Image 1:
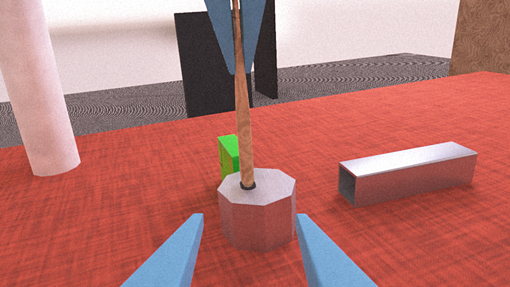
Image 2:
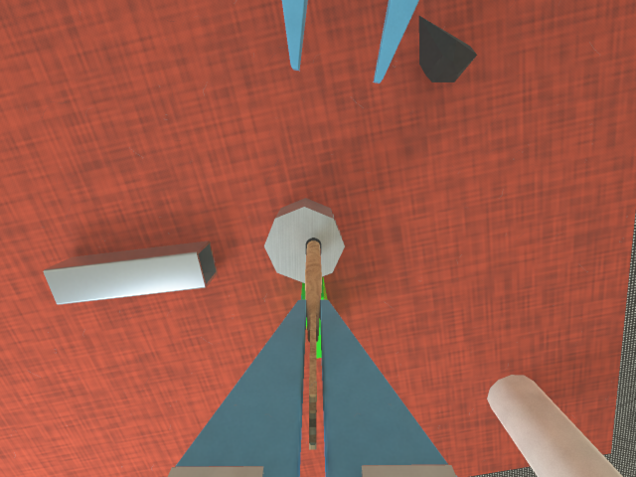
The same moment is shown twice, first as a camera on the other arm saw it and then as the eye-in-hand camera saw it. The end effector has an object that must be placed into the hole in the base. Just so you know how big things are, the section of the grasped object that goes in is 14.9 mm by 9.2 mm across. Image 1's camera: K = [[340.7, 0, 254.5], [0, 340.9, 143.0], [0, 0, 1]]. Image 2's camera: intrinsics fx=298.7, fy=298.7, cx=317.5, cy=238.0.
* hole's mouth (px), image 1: (247, 184)
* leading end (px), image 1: (247, 184)
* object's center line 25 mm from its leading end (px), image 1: (245, 152)
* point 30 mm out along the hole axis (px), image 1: (245, 145)
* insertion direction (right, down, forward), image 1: [0.05, 0.93, 0.37]
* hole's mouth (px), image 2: (313, 249)
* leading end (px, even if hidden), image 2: (313, 249)
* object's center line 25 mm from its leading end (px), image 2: (313, 261)
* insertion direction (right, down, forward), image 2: [-0.01, -0.29, 0.96]
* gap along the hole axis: 0.2 mm
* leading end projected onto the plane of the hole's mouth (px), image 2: (313, 249)
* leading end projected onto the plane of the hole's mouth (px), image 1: (247, 184)
